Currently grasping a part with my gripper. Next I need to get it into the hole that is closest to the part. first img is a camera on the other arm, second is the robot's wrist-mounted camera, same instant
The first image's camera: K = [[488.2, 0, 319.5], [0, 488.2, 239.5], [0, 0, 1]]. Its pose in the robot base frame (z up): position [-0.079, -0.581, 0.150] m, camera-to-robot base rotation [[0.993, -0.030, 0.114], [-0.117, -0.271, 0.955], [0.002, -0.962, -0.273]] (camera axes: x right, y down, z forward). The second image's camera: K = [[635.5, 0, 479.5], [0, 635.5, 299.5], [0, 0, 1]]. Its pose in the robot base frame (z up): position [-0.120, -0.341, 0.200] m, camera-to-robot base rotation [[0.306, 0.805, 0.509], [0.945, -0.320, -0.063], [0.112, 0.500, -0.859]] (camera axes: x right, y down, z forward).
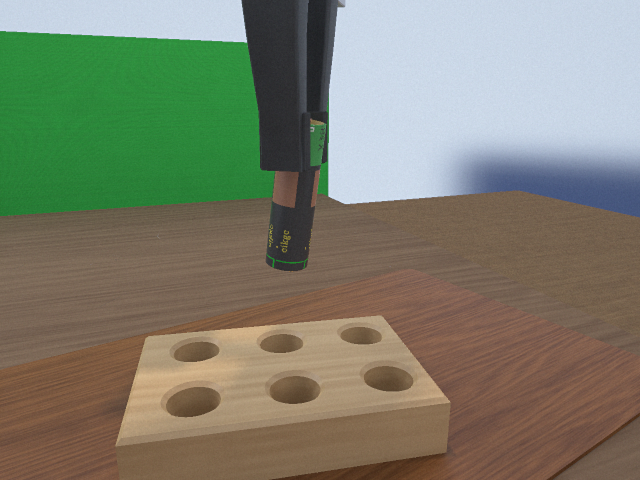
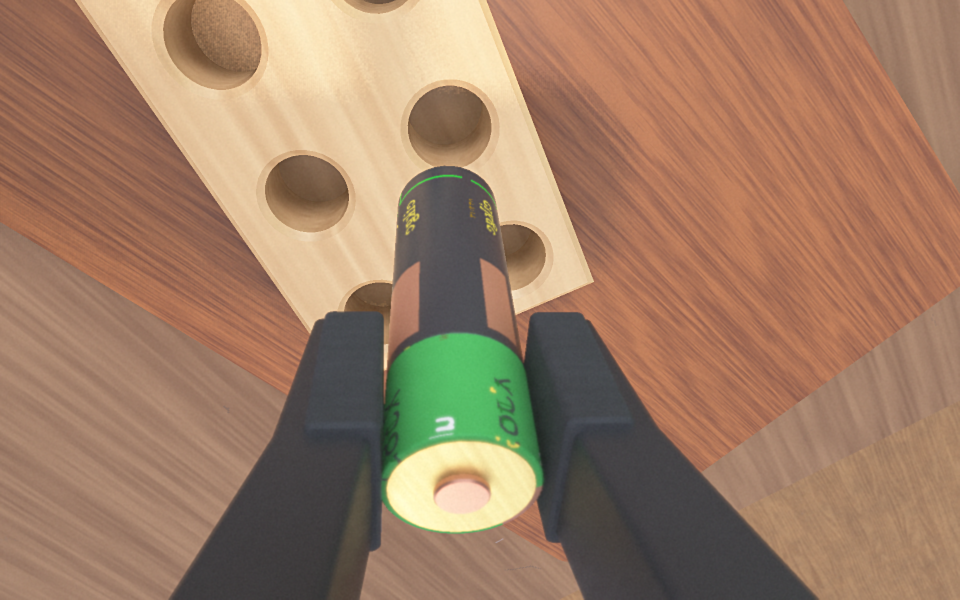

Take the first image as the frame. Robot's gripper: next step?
Swing the part's back end 7.1° left and 4.7° to the far side, pivoting on its leading end. Move the part 3.2 mm left and 5.1 mm to the far side. Then guide it straight in.
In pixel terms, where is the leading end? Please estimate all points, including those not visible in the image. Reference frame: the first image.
(286, 263)
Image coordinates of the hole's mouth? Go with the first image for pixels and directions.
(281, 340)
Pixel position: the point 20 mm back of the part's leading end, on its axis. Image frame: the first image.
(290, 225)
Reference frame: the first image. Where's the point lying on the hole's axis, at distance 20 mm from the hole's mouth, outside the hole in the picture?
(281, 305)
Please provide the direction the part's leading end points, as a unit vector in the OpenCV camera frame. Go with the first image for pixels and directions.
[-0.13, 0.93, 0.34]
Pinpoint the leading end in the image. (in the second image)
(447, 209)
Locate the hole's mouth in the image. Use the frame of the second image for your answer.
(450, 130)
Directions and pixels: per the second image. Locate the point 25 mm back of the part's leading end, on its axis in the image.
(450, 279)
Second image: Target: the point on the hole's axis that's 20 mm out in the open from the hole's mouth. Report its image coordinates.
(456, 153)
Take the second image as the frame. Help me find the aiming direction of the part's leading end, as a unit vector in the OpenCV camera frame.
[-0.07, -0.62, 0.78]
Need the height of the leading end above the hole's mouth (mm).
45.2 mm
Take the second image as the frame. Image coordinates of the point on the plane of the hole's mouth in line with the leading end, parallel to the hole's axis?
(436, 147)
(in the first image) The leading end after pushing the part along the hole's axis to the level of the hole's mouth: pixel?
(287, 344)
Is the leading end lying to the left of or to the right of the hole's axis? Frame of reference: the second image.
left
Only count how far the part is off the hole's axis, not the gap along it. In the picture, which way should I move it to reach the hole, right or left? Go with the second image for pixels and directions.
right
